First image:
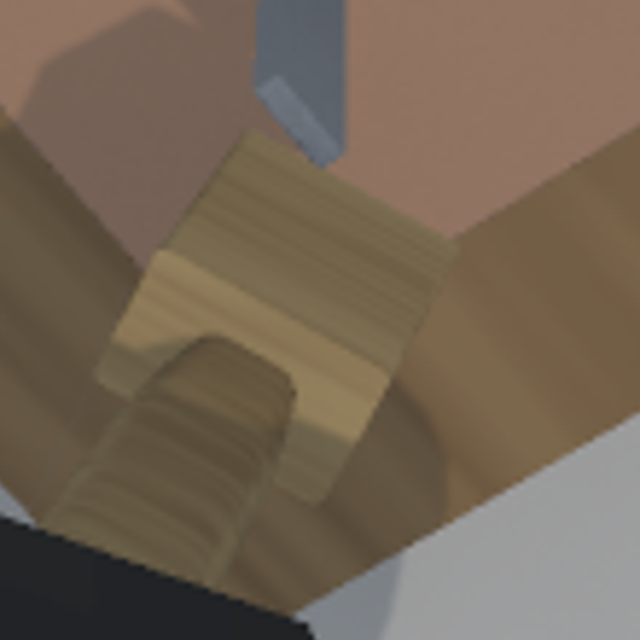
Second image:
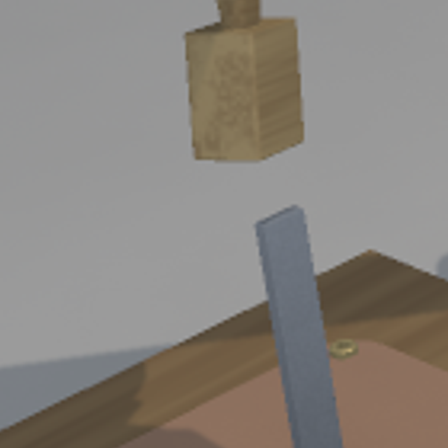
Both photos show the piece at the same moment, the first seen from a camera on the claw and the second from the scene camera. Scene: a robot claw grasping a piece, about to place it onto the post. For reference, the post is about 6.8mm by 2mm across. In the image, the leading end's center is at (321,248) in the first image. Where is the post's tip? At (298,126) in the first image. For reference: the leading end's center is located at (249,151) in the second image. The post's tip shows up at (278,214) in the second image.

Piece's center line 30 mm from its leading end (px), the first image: (170,488)
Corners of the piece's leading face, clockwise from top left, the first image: (247,123), (465,245), (394,370), (181,250)
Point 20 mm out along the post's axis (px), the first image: (293,297)
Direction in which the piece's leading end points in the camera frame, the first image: [0.32, -0.38, 0.87]
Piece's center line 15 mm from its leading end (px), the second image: (242,41)
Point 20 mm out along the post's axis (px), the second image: (256,81)
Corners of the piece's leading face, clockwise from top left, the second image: (191,160), (239,140), (306,141), (260,161)
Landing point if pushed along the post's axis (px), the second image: (262,221)
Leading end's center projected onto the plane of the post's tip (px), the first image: (323,159)
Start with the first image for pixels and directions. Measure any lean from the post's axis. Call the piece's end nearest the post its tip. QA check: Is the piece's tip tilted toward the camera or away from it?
The tip is tilted 4.7° away from the camera.
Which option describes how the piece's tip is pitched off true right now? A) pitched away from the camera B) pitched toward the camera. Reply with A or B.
A
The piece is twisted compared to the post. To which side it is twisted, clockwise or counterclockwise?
Counterclockwise
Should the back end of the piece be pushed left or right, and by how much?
Right, 14.6°
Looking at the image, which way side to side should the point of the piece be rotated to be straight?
Left
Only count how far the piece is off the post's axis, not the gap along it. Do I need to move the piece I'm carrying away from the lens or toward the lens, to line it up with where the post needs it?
I need to move it toward the lens.
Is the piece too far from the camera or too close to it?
Too far from the camera, by 2.3 mm.
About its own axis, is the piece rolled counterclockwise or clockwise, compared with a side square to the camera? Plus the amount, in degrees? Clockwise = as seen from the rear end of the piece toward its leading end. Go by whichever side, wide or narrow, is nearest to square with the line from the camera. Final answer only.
Counterclockwise, 3.2°
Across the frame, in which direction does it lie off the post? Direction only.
right
